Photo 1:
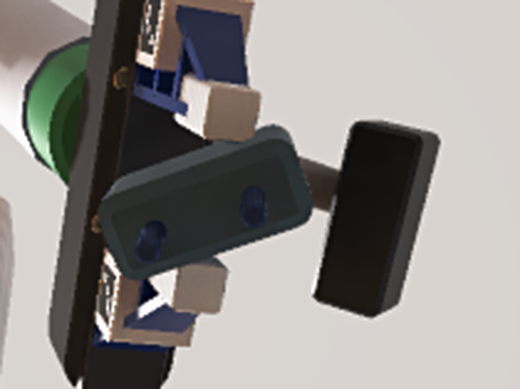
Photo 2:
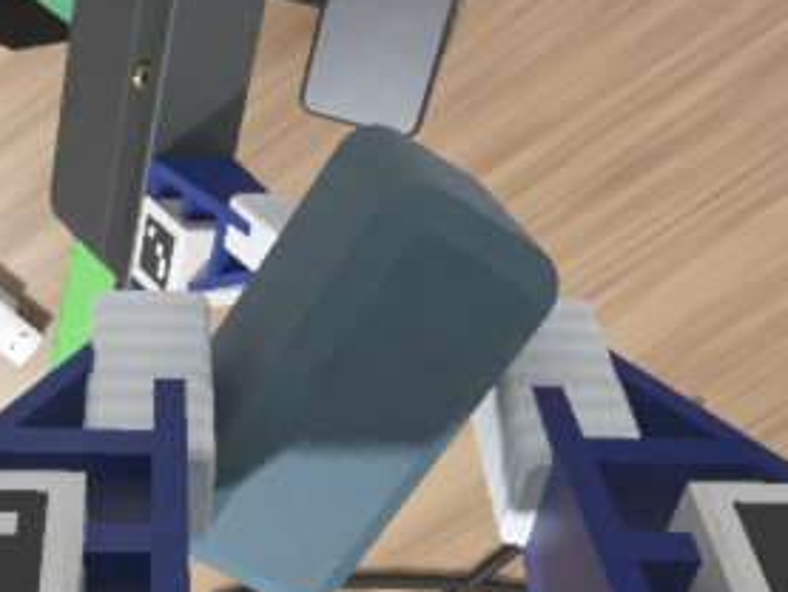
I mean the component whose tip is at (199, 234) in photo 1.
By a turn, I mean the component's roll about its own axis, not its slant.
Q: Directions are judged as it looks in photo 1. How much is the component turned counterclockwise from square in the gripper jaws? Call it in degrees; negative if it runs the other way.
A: 30

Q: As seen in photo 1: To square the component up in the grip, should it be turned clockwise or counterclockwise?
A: Clockwise

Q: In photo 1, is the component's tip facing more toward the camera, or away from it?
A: Toward

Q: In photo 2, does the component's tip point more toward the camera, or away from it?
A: Away

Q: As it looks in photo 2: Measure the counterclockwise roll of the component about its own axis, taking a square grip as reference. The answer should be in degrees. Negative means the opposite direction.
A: -30
